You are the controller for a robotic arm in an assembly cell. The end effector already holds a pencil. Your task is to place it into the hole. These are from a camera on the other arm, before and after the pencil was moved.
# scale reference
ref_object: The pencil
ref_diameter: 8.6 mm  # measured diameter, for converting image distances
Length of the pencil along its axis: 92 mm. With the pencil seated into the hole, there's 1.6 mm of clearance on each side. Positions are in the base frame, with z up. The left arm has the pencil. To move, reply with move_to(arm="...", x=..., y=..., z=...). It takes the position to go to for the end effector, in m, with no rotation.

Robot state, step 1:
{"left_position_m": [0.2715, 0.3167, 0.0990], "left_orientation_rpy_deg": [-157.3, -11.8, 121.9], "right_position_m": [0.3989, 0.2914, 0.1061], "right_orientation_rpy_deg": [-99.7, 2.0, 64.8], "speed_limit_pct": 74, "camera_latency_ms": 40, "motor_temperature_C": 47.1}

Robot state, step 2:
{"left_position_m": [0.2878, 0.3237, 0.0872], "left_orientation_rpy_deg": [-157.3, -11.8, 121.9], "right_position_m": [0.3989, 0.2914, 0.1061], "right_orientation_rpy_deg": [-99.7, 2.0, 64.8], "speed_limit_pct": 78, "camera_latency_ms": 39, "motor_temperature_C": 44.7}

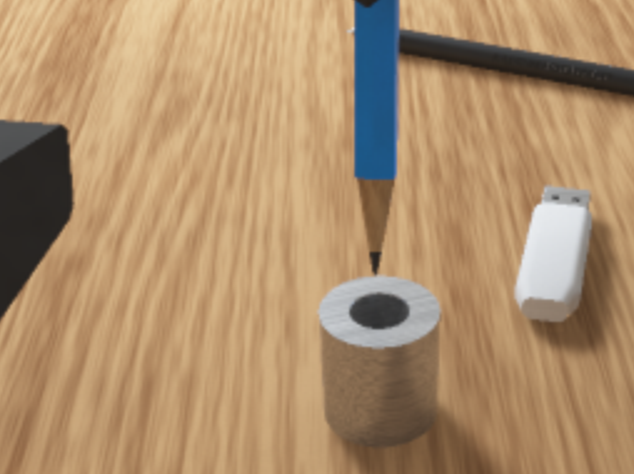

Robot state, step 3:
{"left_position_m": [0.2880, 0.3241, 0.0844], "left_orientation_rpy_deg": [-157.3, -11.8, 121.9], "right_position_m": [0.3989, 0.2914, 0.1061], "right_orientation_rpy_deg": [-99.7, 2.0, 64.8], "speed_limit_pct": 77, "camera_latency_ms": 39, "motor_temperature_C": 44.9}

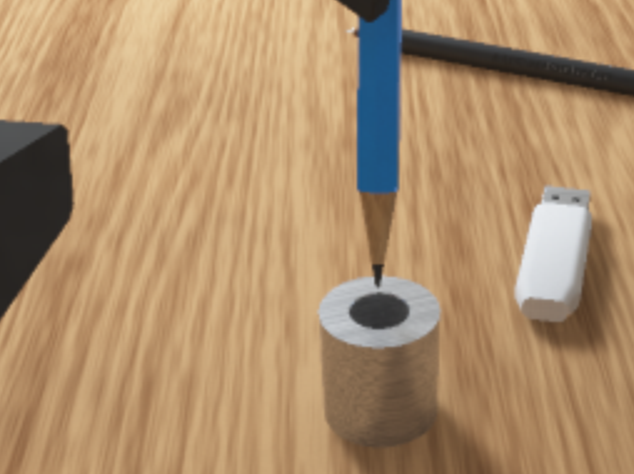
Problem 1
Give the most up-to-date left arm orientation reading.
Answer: [-157.3, -11.8, 121.9]
